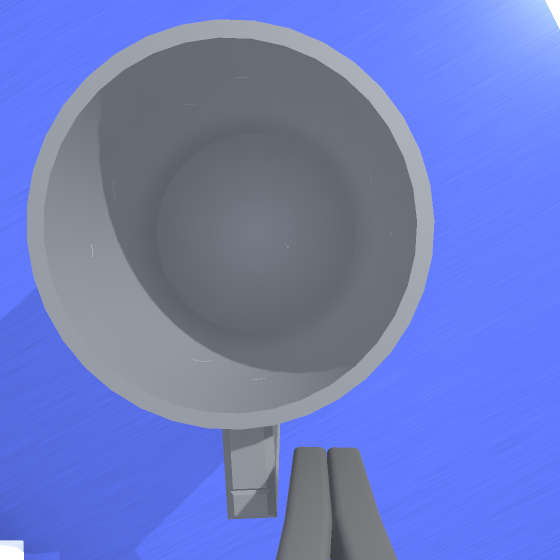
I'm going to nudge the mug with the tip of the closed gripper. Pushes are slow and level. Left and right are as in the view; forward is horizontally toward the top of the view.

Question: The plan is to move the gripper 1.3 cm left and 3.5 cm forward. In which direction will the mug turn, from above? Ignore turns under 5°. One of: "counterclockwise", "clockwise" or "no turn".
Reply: no turn
